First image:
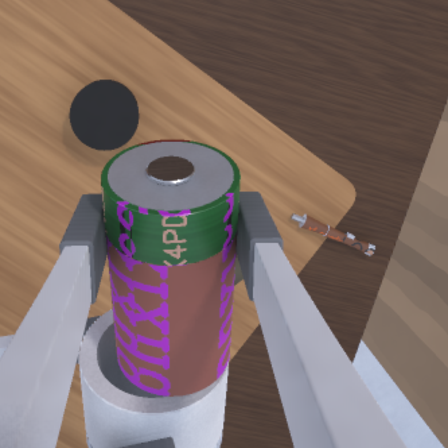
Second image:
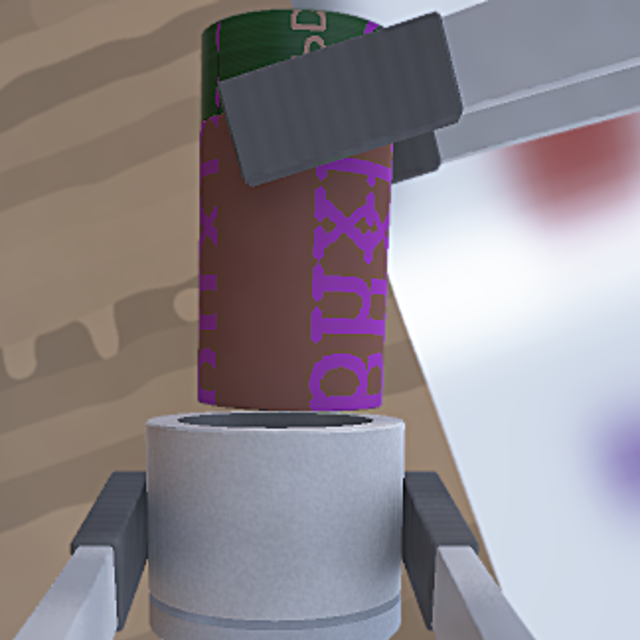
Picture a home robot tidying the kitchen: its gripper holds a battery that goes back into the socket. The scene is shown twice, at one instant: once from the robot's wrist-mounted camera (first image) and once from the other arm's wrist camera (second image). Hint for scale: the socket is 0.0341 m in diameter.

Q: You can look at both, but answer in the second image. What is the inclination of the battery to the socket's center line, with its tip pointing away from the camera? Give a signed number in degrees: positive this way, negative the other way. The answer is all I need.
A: 1
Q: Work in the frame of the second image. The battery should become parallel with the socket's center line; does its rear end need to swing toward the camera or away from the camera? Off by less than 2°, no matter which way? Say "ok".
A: ok
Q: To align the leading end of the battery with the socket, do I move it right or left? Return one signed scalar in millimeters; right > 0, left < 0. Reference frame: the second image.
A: -2.5
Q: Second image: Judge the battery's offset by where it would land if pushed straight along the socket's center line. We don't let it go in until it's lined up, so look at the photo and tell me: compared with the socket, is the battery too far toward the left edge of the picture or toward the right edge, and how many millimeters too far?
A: Toward the right edge, 2.5 mm
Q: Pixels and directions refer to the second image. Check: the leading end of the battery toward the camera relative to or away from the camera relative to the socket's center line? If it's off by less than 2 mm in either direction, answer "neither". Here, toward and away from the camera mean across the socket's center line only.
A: away
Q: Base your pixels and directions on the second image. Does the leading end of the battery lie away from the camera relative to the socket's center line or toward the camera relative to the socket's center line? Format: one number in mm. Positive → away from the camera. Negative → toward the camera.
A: 5.4
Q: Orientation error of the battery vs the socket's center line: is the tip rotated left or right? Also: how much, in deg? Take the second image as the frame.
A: left, 1°
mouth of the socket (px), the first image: (154, 349)
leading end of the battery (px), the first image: (173, 349)
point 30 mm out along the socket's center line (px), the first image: (153, 271)
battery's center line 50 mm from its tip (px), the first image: (171, 210)
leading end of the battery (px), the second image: (289, 403)
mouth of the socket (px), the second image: (275, 419)
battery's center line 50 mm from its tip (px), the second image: (297, 110)
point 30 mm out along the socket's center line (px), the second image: (275, 242)
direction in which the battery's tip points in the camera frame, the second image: [-0.03, 0.99, 0.16]
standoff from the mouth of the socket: 2.4 mm
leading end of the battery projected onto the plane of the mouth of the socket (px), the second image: (289, 417)
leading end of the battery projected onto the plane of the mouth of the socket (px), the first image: (173, 354)
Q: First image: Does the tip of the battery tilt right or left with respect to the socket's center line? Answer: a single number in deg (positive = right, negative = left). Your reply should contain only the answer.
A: 1
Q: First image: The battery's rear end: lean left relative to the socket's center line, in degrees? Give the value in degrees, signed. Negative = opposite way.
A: 1
